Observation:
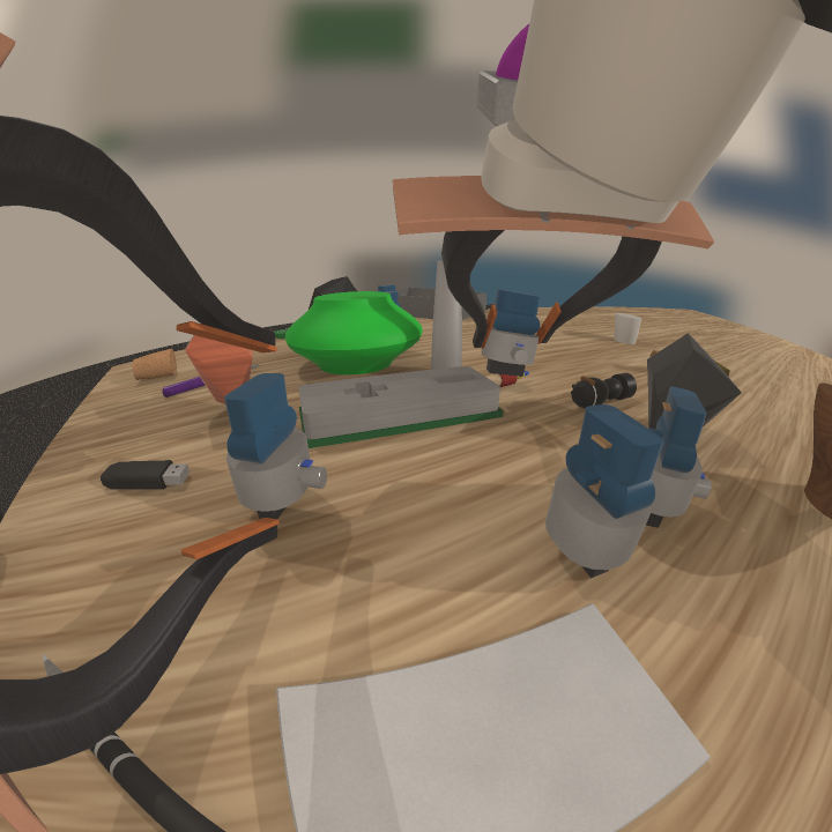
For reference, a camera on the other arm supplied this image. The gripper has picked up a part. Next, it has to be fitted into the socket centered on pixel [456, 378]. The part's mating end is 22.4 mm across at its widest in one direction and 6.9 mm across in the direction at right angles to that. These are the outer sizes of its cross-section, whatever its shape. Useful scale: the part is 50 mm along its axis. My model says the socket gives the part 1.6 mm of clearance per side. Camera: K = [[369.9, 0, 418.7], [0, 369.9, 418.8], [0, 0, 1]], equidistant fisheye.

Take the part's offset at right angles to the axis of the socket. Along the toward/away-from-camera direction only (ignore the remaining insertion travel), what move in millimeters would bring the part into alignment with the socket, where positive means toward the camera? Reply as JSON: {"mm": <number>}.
{"mm": 11.2}

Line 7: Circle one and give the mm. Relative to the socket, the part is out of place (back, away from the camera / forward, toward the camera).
Back, away from the camera, 11.2 mm

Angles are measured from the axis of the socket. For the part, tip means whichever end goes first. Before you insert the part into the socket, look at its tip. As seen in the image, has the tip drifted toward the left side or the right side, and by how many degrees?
The left side, 5.7 degrees

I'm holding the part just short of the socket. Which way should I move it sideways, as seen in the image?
Left.

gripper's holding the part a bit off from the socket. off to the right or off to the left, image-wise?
to the right

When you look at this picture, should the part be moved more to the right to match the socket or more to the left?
left

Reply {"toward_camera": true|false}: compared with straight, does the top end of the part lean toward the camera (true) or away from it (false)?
{"toward_camera": false}

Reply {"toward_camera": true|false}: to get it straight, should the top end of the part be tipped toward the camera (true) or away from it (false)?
{"toward_camera": true}

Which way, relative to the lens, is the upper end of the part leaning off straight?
Away from the lens
